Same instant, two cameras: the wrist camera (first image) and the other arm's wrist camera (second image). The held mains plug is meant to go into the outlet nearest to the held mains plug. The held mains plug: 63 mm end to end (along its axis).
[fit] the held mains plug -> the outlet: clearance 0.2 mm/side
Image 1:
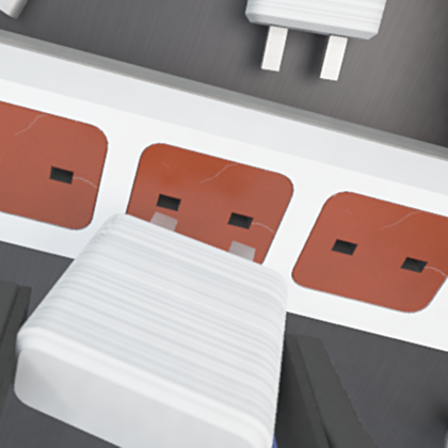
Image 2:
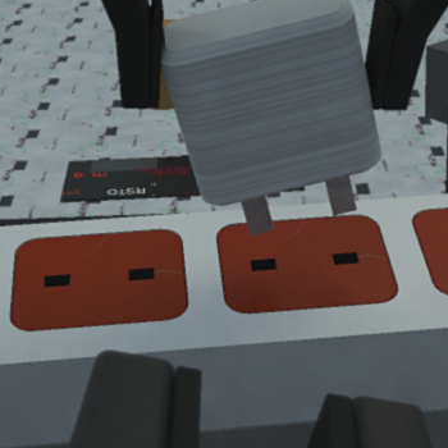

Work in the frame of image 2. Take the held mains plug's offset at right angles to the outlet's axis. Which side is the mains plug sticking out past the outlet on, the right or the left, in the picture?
left
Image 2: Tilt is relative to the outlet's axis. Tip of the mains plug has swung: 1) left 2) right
2
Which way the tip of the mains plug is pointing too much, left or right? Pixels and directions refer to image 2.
It points too much to the right.
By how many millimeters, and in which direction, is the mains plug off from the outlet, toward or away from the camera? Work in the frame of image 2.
0.7 mm away from the camera
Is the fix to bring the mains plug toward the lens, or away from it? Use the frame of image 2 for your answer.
Toward the lens, 0.7 mm.
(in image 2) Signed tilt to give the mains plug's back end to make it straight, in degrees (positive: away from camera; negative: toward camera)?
+2°
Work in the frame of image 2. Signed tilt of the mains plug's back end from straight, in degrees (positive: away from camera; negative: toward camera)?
-2°
